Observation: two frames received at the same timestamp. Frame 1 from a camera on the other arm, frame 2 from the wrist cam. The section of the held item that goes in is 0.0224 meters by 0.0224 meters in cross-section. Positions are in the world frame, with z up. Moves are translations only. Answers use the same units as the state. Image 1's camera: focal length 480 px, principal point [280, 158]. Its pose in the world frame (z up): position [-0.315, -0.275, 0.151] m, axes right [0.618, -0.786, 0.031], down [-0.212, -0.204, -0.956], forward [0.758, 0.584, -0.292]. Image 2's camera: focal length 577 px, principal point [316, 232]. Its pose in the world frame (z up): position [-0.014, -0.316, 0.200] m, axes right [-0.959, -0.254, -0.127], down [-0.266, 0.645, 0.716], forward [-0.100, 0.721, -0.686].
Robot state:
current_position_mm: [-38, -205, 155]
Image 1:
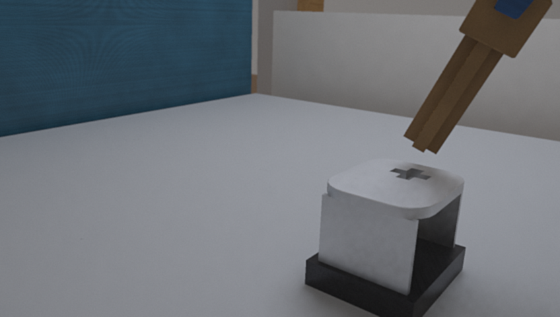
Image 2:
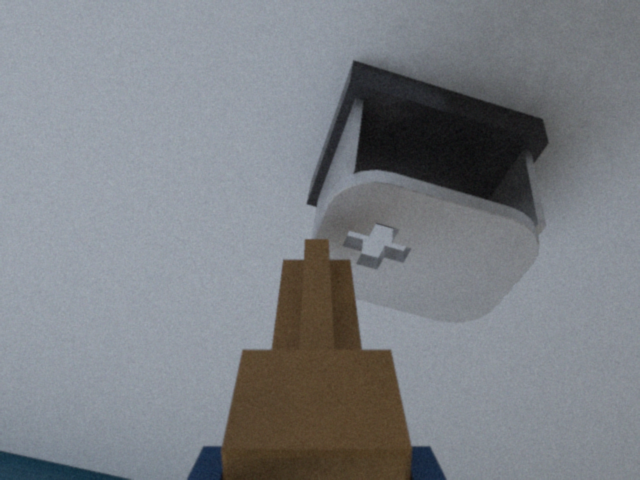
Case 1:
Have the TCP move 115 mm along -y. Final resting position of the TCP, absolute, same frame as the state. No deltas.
[-38, -320, 155]
